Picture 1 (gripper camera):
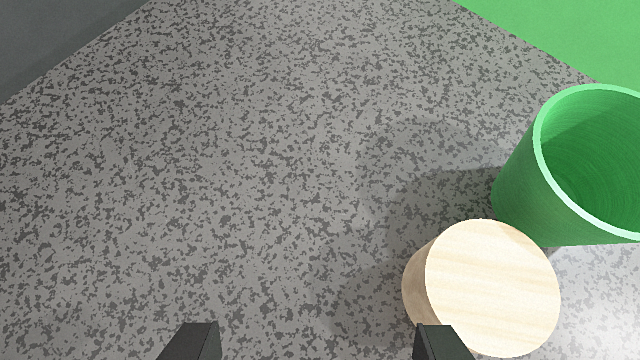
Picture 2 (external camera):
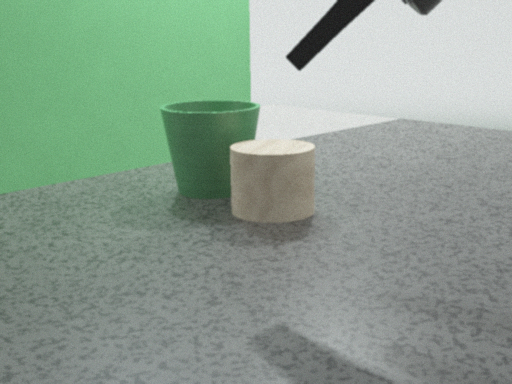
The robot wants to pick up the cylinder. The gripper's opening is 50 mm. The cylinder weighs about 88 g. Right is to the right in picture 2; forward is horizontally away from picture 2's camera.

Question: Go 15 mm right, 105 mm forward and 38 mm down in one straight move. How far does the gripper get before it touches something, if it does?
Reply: All the way
